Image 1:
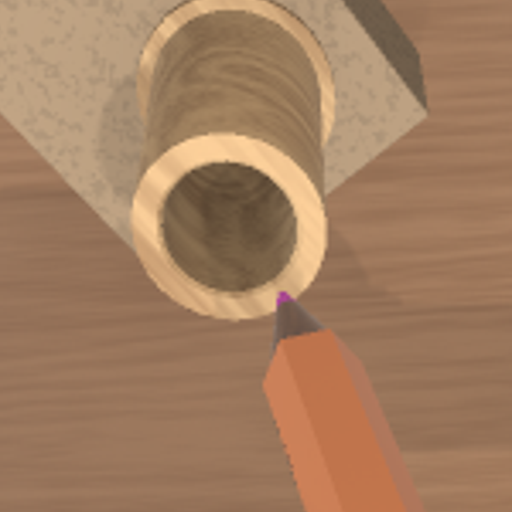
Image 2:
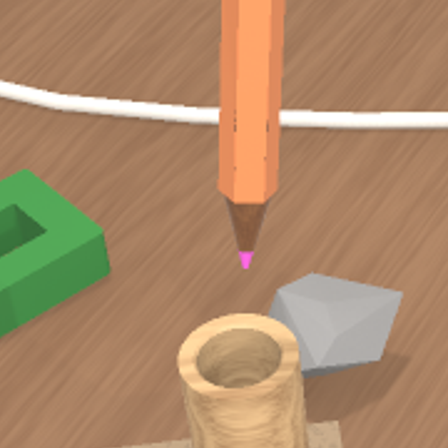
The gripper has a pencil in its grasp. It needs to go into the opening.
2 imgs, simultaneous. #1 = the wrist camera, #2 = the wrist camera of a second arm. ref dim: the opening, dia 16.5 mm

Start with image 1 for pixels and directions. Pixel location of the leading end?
(282, 295)
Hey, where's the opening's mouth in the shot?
(229, 230)
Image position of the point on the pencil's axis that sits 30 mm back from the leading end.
(337, 439)
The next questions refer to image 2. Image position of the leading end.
(245, 266)
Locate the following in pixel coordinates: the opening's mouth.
(238, 355)
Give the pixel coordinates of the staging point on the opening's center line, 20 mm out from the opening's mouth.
(227, 279)
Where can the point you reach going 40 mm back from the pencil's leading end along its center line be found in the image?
(251, 77)
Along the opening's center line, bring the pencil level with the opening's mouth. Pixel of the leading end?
(254, 333)
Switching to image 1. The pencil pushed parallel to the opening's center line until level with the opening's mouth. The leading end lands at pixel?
(282, 225)
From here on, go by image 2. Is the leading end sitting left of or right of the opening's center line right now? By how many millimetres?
Right, 3.6 mm
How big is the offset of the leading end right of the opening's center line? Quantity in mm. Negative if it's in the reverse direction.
3.6
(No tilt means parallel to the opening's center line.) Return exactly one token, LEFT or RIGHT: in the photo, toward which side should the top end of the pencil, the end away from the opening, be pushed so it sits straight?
LEFT
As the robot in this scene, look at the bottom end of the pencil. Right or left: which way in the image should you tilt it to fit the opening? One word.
right
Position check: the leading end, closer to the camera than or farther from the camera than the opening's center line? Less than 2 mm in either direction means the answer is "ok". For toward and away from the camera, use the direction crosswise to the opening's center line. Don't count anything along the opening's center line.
Farther
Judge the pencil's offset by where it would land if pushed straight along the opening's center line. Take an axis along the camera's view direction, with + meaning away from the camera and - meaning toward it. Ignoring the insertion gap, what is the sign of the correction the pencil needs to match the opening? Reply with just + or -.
-
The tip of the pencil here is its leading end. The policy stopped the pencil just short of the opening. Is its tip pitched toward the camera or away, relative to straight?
Its tip is pitched toward the camera.
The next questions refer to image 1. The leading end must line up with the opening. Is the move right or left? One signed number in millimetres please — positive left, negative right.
6.3
